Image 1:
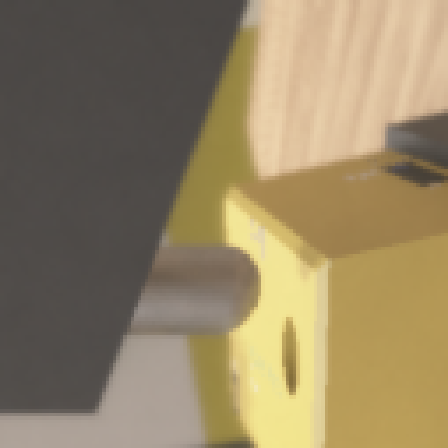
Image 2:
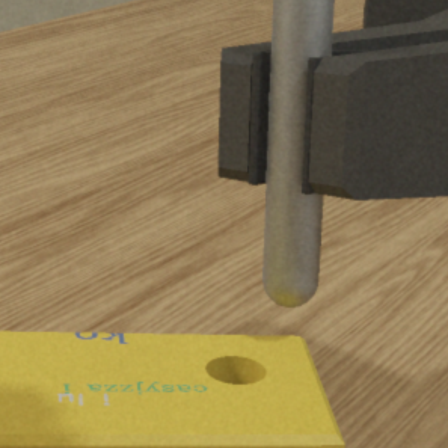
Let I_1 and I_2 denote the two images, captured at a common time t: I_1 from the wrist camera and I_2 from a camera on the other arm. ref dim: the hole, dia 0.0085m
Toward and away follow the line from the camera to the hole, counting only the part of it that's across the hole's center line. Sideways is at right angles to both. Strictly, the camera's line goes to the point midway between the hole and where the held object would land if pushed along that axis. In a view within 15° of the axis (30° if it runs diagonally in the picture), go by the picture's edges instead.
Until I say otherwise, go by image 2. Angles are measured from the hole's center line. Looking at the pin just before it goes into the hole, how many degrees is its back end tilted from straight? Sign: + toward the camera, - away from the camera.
-11°
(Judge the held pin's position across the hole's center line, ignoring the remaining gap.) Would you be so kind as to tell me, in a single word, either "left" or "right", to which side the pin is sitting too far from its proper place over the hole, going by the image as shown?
right
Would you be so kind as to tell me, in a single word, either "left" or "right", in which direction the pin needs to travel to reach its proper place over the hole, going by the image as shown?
left
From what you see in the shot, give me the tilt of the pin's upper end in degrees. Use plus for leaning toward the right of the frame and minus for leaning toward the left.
-3°
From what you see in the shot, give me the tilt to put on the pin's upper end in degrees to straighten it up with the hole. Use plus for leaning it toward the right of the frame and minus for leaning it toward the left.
3°
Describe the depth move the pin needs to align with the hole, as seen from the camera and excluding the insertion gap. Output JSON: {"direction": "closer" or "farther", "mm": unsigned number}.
{"direction": "closer", "mm": 11.2}
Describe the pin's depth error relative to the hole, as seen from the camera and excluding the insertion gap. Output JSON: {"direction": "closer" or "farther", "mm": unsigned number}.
{"direction": "farther", "mm": 11.2}
